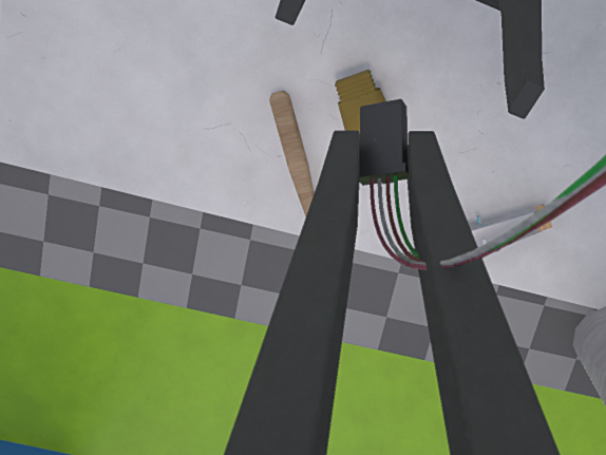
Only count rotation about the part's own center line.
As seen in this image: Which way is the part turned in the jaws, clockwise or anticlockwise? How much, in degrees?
21° anticlockwise
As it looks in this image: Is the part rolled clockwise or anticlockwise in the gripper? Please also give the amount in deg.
21° anticlockwise
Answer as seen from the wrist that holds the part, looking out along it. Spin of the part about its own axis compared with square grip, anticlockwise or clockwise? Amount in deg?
21° anticlockwise
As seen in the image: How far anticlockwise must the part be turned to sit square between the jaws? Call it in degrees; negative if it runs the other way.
-21
